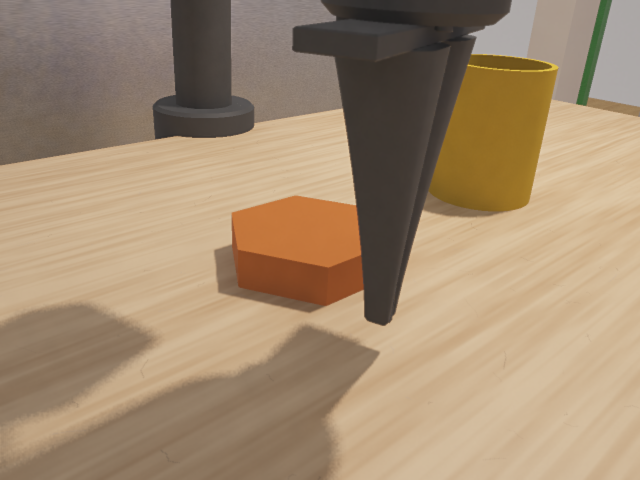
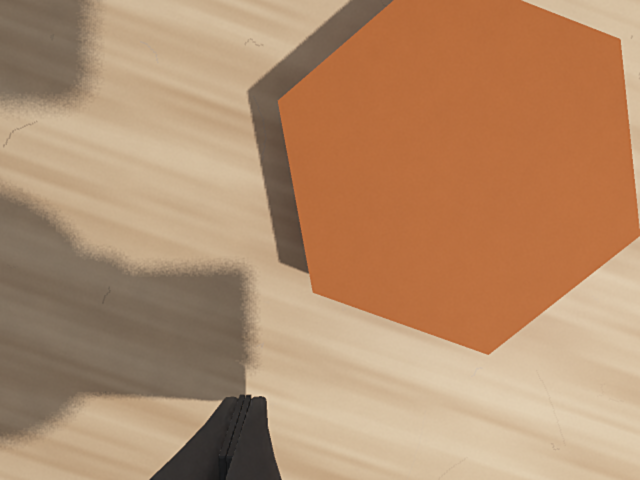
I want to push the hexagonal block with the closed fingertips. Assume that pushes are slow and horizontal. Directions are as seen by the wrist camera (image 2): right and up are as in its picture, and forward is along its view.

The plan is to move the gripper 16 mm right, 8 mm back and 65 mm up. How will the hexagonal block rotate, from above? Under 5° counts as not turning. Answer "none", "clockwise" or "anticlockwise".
clockwise

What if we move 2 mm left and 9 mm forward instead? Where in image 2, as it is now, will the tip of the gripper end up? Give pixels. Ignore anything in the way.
(241, 401)

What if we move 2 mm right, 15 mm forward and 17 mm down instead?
(260, 459)

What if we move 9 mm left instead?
(208, 412)
